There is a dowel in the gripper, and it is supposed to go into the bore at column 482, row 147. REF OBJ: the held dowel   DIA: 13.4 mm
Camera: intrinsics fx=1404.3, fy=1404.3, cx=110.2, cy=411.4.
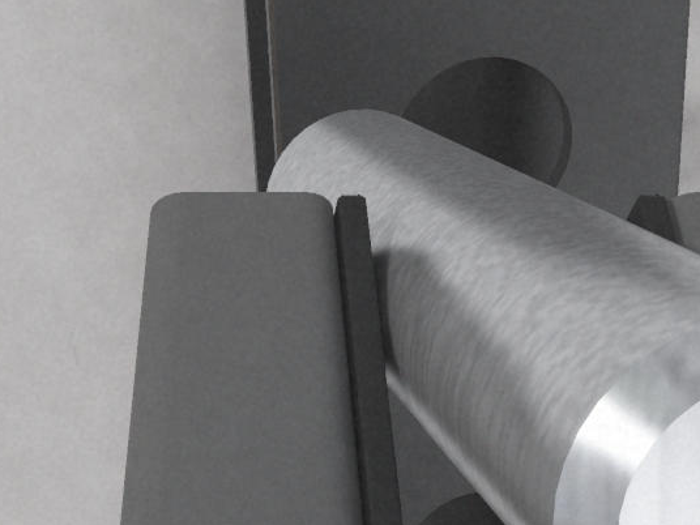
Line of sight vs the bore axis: 20.9°
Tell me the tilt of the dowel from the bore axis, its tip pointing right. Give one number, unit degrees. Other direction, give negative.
-2.8
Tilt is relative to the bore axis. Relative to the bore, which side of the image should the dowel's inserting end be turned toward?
Right
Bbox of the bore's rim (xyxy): [393, 57, 571, 233]
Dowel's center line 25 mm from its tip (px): (454, 277)
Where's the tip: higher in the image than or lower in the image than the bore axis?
Higher
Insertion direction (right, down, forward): [-0.02, -0.42, 0.91]
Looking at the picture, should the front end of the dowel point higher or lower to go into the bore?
higher
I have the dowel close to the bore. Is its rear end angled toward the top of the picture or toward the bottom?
Top
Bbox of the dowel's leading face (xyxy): [282, 128, 420, 268]
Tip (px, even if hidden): (352, 199)
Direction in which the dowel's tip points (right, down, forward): [-0.07, -0.32, 0.95]
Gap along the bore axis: 18.9 mm
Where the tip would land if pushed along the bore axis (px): (313, 138)
